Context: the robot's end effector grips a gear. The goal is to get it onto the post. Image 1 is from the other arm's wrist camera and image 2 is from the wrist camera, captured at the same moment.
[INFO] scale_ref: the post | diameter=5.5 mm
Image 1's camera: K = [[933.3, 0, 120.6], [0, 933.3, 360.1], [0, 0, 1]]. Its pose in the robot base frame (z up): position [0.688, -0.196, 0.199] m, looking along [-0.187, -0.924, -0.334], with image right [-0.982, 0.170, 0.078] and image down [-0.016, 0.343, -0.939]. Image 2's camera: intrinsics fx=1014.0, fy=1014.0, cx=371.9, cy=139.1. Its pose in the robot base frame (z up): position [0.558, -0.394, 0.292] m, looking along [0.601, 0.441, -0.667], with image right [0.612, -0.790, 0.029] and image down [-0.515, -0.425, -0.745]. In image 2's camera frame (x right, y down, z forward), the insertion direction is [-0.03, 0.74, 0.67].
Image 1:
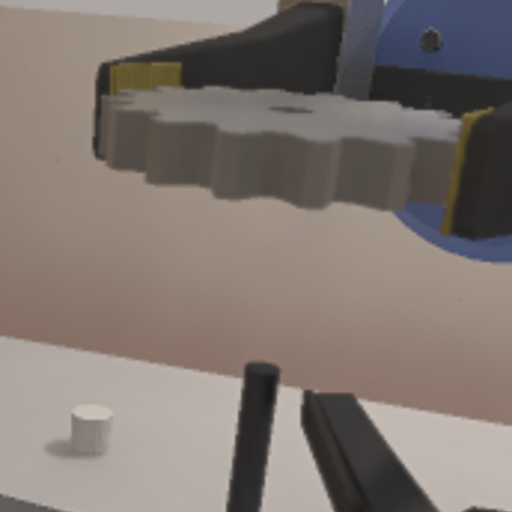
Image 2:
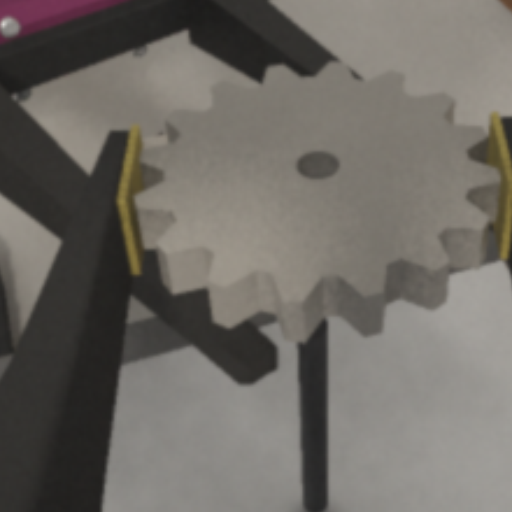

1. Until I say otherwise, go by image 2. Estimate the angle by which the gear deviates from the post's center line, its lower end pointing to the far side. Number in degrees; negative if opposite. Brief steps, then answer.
If it were straight, the gear would be seen about 44° from end-on
It's seen about 47° from end-on
Its upper end leans 47 - 44 = 3° to the far side, so its lower end points to the near side
Answer: -3
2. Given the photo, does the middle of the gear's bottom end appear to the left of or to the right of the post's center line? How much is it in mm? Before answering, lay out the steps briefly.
Lower end at [319, 204], post at [312, 325]
Gap along the axis ≈ 30.1 mm
Pushed straight on, it lands at [320, 328]
Its miss has a component of 8.1 px right
Scale that way ≈ 5.85 px/mm
Offset = 8.1 / 5.85 = 1.4 mm
Answer: right, 1.4 mm
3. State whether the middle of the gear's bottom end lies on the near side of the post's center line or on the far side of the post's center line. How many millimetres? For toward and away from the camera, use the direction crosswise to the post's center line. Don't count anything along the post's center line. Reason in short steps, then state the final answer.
Image 2: lower end at [319, 204], post at [312, 325]
Image 1: lower end at [284, 166], post at [262, 367]
Let g be the gap along the axis, d the offset away from image 2's camera, and s the offset to the right in image 2
s ≈ 1.4 mm
In image 2 it looks 17.9 mm out along the axis: 0.61 g + 0.79 d - 0.01 s = 17.9
In image 1 it looks 28.9 mm out along the axis: 0.95 g - 0.29 d + 0.16 s = 28.9
Solving: g = 30.0 mm, d = -0.5 mm
Answer: near side, 0.5 mm
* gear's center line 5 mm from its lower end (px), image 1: [288, 131]
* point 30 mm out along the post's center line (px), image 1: [290, 169]
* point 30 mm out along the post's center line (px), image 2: [310, 202]
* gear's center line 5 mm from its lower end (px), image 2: [318, 180]
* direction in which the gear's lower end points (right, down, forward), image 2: [-0.01, 0.78, 0.63]
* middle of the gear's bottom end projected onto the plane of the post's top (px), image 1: [257, 364]
